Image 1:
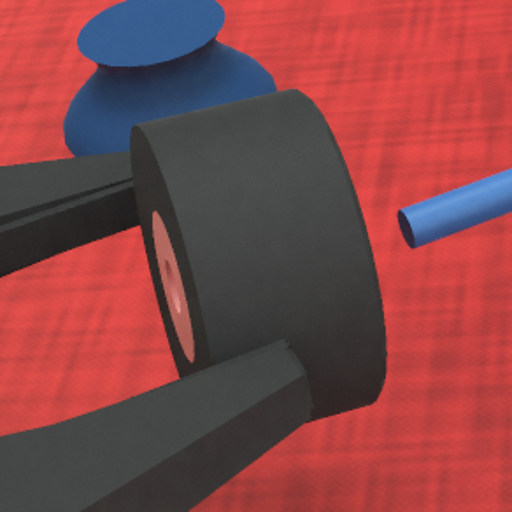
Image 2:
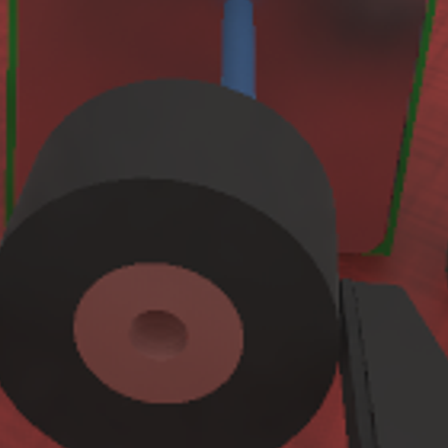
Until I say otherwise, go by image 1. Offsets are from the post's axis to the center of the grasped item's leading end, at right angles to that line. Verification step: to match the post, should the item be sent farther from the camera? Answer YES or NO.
NO
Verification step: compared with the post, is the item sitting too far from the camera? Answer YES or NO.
YES
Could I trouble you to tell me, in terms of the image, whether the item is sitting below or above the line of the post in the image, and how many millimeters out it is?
Above, 1.3 mm
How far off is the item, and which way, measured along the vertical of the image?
1.3 mm toward the top
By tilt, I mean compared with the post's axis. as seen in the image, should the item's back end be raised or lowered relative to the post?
it should be lowered.
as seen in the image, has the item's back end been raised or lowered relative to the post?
it's been raised.
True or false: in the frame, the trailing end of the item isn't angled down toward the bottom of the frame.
True
